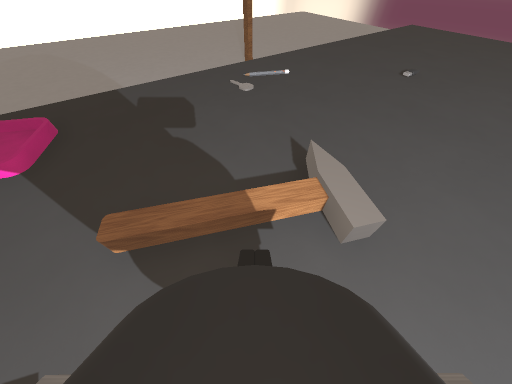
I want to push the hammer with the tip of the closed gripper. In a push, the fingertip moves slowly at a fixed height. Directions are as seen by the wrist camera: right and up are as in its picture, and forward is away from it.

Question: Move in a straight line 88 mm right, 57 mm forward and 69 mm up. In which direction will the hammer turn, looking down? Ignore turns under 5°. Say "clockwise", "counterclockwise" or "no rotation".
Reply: clockwise
